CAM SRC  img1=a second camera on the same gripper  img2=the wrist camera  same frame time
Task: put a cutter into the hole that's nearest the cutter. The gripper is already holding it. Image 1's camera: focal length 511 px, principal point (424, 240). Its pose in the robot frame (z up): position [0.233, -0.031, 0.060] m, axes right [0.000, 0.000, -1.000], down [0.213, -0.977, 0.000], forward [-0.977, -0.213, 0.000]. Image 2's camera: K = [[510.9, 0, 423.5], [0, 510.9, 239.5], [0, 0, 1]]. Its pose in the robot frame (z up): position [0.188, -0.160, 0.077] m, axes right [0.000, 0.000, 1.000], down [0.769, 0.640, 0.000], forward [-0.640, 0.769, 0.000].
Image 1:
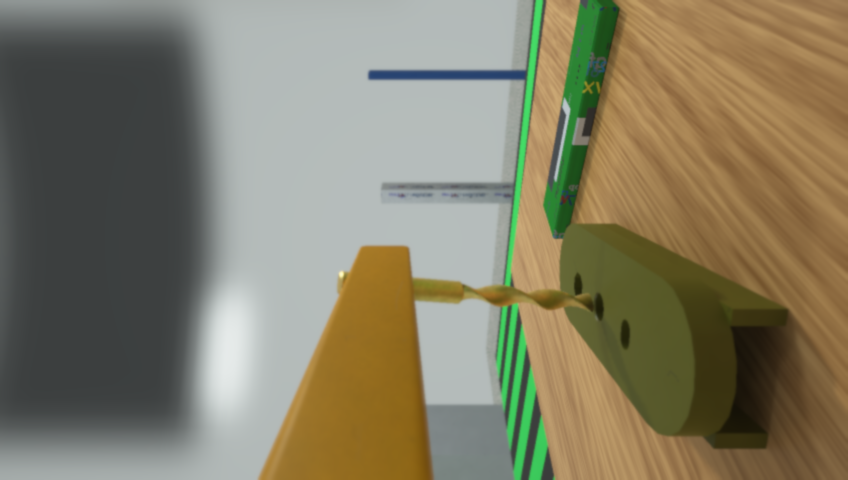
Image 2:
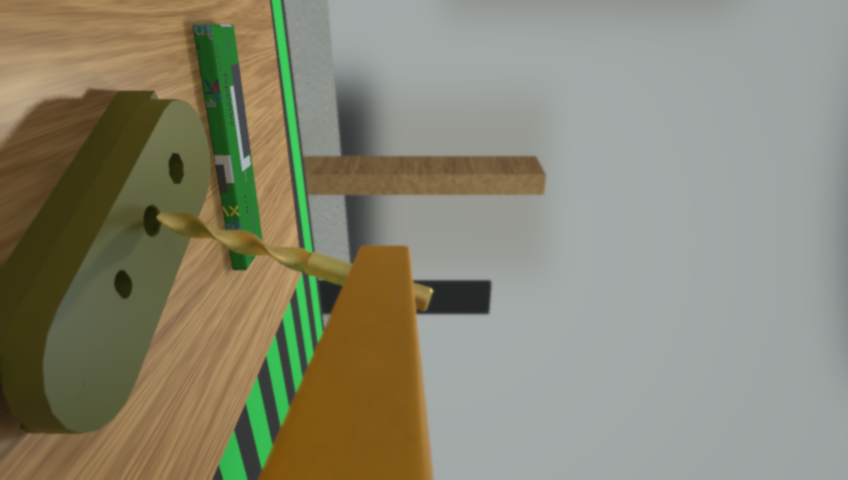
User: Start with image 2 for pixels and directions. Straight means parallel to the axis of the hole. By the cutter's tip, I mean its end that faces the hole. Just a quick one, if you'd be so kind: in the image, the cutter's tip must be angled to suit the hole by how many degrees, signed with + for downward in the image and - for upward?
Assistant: +17°
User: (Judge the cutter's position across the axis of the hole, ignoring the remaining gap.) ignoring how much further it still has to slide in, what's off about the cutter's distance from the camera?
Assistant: it's too far
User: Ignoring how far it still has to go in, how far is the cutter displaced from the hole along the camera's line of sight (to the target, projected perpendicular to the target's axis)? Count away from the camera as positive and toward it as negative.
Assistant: +1.6 mm
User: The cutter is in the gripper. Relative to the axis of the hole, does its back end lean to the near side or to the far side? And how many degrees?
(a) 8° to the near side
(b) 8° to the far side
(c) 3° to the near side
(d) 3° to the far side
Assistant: c
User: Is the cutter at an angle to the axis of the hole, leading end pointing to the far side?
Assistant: yes
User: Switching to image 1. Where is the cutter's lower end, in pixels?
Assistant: (589, 302)
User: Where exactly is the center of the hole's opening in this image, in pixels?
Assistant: (598, 307)
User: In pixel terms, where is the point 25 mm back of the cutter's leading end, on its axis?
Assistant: (499, 295)
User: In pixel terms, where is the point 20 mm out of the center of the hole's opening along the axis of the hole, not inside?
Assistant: (518, 307)
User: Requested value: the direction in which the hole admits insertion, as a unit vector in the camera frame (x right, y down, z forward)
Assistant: [1.00, 0.00, 0.00]
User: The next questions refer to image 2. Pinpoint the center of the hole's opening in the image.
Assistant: (152, 221)
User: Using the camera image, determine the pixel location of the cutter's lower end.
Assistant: (163, 217)
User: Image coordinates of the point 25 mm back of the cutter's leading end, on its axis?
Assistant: (266, 249)
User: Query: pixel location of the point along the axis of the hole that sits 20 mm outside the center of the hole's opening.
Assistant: (241, 221)
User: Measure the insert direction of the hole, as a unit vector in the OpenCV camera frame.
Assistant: [-1.00, 0.00, 0.00]
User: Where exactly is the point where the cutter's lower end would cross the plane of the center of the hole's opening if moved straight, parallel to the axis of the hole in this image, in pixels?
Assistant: (156, 217)
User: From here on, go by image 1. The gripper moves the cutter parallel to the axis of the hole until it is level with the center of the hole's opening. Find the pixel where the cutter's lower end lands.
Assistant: (596, 302)
